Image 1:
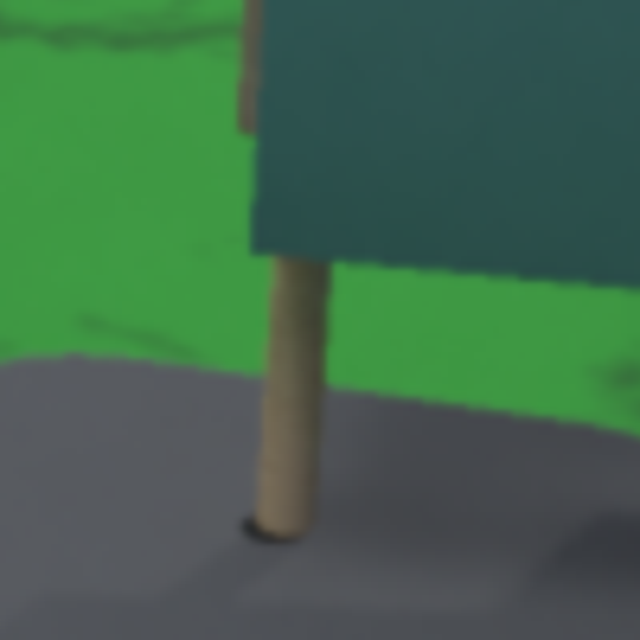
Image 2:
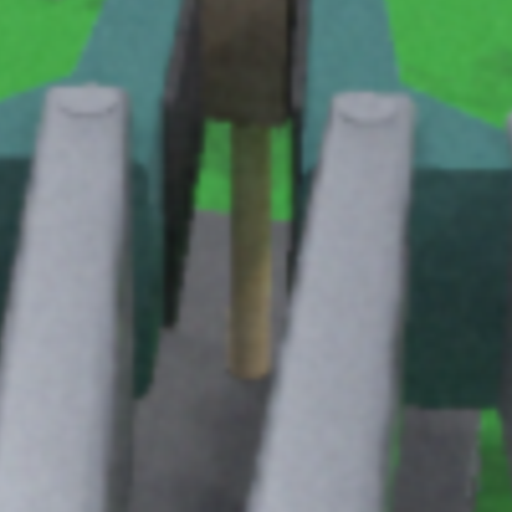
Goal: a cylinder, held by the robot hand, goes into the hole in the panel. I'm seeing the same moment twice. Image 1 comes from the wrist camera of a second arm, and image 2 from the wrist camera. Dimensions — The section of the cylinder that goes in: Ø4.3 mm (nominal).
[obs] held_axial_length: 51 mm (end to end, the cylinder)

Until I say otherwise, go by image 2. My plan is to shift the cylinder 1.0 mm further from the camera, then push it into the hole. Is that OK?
Yes. It's already straight, so go ahead.
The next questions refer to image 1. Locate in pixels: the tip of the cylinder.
(286, 527)
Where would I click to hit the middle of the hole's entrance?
(272, 529)
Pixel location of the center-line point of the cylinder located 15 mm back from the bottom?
(297, 340)
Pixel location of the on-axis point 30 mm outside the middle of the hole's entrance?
(299, 144)
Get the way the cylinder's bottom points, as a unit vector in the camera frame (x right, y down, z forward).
[-0.06, 0.93, 0.37]
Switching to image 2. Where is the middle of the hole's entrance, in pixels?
(248, 366)
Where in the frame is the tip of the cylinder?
(248, 371)
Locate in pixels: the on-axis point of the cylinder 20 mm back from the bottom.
(250, 209)
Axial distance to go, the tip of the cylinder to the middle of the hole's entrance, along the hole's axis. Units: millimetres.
0.2 mm
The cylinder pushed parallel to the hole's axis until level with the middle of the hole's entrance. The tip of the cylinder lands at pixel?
(248, 372)
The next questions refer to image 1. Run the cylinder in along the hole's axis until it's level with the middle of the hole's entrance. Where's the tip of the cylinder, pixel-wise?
(286, 529)
